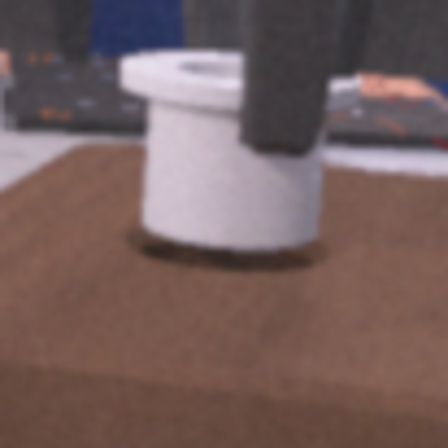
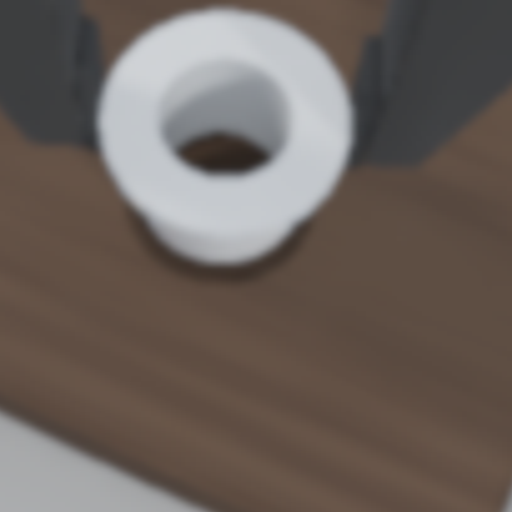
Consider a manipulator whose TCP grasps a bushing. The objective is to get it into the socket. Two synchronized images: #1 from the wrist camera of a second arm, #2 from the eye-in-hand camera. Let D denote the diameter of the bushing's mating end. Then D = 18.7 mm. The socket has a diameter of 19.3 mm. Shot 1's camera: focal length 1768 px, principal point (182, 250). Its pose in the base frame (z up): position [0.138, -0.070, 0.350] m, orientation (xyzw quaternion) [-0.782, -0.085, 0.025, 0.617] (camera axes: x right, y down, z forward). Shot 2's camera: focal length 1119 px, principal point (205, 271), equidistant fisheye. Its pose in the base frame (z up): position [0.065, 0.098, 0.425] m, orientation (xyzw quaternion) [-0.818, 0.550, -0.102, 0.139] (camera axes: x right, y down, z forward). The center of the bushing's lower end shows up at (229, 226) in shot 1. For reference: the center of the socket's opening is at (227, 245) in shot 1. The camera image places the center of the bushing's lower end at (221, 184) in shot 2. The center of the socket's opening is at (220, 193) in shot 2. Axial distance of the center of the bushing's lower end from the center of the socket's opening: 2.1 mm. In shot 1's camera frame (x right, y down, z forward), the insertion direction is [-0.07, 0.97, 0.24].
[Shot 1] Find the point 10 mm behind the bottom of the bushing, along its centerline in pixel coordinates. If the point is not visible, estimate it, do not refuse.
(236, 134)
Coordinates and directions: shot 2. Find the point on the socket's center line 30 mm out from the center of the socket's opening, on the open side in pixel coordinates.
(229, 62)
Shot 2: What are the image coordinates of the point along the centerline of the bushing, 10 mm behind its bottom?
(223, 146)
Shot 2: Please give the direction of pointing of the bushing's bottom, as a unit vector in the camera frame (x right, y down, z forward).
[-0.02, 0.34, 0.94]
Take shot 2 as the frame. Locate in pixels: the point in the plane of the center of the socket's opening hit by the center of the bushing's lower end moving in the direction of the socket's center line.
(220, 192)
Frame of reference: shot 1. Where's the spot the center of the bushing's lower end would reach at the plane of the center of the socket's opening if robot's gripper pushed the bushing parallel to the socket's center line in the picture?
(228, 245)
